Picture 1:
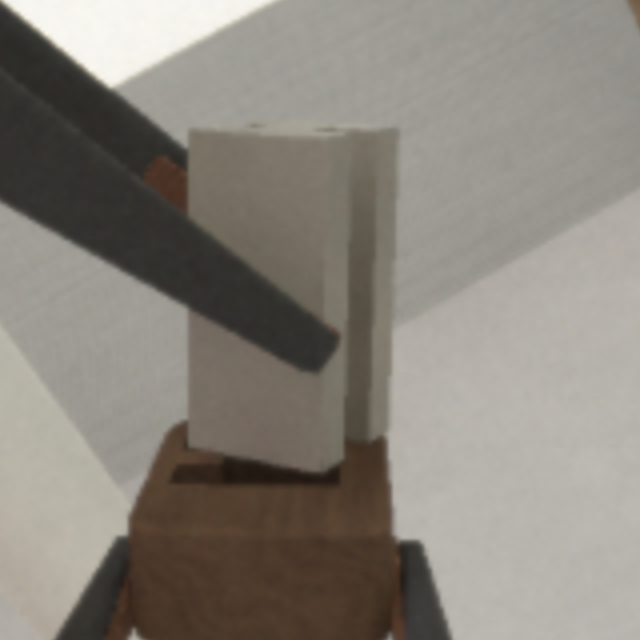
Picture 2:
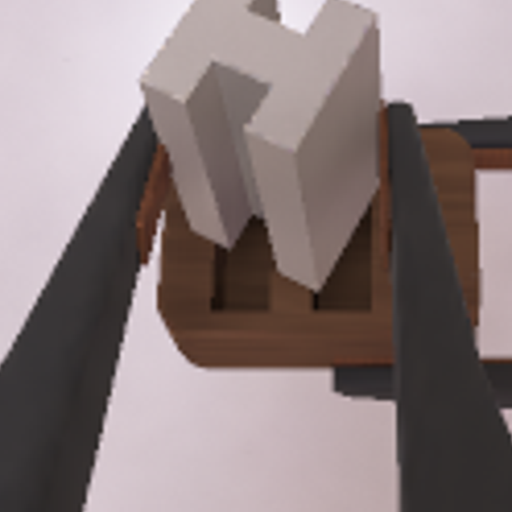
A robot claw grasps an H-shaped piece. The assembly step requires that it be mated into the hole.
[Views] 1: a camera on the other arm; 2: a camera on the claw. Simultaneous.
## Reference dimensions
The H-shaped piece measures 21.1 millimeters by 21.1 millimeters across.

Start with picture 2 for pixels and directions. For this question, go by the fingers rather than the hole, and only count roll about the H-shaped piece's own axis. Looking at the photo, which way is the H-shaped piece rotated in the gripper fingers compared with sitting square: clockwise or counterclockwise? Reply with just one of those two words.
clockwise

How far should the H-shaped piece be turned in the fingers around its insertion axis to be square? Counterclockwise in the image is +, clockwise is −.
27°

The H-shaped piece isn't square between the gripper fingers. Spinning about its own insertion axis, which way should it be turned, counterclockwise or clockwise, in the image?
counterclockwise

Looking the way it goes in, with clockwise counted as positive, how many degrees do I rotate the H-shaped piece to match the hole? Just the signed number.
-27

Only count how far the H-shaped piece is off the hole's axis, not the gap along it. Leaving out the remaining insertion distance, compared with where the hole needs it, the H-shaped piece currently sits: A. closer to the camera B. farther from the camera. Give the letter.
B

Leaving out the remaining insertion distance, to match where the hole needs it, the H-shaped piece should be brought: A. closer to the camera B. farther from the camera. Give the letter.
A
